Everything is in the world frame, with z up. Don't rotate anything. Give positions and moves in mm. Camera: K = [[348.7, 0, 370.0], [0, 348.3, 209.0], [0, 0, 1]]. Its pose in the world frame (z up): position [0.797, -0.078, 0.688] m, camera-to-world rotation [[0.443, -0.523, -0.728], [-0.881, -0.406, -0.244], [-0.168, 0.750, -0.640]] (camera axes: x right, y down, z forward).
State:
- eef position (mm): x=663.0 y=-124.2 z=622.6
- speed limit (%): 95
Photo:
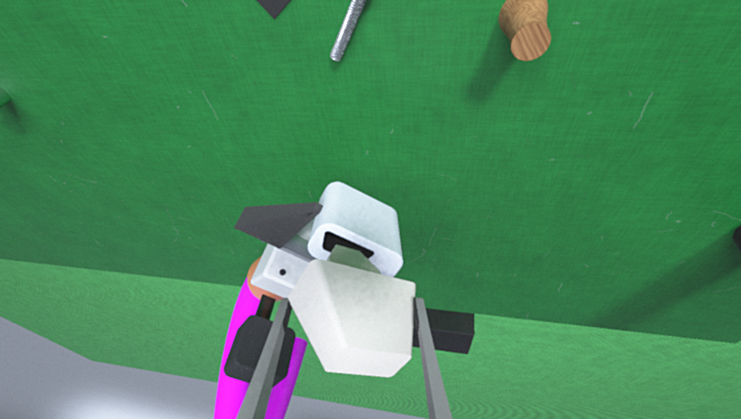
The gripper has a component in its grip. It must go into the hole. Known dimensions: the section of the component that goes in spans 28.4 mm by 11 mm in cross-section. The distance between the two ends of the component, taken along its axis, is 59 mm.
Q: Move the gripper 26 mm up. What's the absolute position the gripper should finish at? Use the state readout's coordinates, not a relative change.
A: x=663.0 y=-124.2 z=648.6
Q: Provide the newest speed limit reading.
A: 95%
